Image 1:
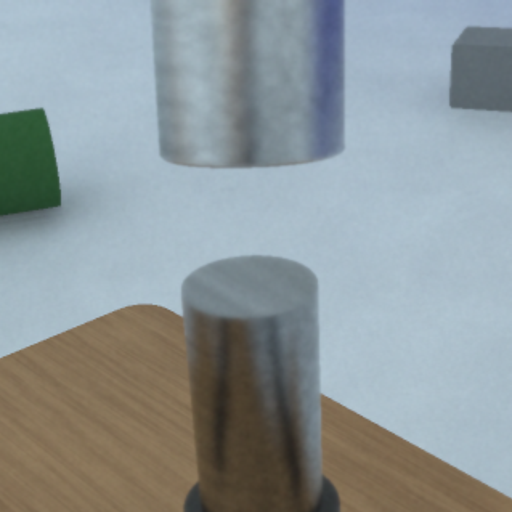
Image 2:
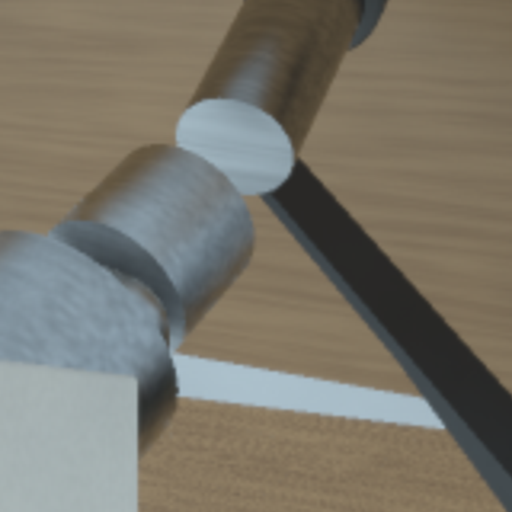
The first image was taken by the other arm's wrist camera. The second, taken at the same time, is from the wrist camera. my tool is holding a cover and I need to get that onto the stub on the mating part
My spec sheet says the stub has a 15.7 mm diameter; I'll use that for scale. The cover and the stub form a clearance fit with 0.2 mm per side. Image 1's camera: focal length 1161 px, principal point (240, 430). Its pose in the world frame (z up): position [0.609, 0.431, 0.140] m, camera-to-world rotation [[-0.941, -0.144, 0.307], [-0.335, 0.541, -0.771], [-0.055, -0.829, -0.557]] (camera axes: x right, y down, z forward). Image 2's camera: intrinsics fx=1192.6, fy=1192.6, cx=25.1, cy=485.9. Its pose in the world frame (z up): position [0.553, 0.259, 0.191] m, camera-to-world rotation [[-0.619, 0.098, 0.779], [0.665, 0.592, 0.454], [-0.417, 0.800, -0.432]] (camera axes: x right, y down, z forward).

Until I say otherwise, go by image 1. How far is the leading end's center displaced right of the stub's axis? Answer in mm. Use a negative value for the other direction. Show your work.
Leading end at (252, 153), stub at (249, 285)
Gap along the axis ≈ 14.8 mm
Pushed straight on, it lands at (258, 276)
Its miss has a component of 9.6 px right
Scale that way ≈ 8.72 px/mm
Offset = 9.6 / 8.72 = 1.1 mm
Answer: +1.1

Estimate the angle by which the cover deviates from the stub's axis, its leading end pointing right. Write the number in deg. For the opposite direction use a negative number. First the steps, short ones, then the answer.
Leading end at (252, 153)
10 mm back along its center line: (249, 56)
If it were straight, that would be at (247, 60)
The difference has a component of 1.9 px right
At about 9.59 px/mm, that's 1.9 / 9.59 = 0.2 mm
Its back end leans asin(0.2 / 10) = 1° that way, so its leading end points left
Answer: -1

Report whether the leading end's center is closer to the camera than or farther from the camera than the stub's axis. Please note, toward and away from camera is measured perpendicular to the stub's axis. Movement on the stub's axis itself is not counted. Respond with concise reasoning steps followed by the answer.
Image 1: leading end at (252, 153), stub at (249, 285)
Image 2: leading end at (183, 216), stub at (233, 148)
Let g be the gap along the axis, d the offset away from image 1's camera, and s the offset to the right in image 1
s ≈ 1.1 mm
In image 1 it looks 14.1 mm out along the axis: 0.89 g + 0.45 d = 14.1
In image 2 it looks -1.8 mm across the axis (right is positive): -0.98 d + 0.2 s = -1.8
Solving: g = 14.8 mm, d = 2.1 mm
Answer: farther

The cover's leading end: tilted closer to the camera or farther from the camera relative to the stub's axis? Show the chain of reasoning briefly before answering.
If it were straight, the cover would be seen about 70° from end-on
It's seen about 82° from end-on
Its back end leans 82 - 70 = 12° farther from the camera, so its leading end points closer to the camera
Answer: closer
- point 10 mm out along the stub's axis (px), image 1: (244, 203)
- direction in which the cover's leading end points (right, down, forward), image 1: [0.04, 0.93, 0.37]
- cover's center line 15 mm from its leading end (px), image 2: (115, 288)
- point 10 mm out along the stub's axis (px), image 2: (206, 202)
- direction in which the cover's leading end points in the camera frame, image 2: [0.58, -0.66, 0.47]
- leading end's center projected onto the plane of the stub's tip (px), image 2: (224, 134)

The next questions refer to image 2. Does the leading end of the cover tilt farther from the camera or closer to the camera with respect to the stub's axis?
farther

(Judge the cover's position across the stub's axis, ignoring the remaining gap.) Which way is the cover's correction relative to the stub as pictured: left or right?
Right

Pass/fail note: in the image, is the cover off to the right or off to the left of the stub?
Off to the left
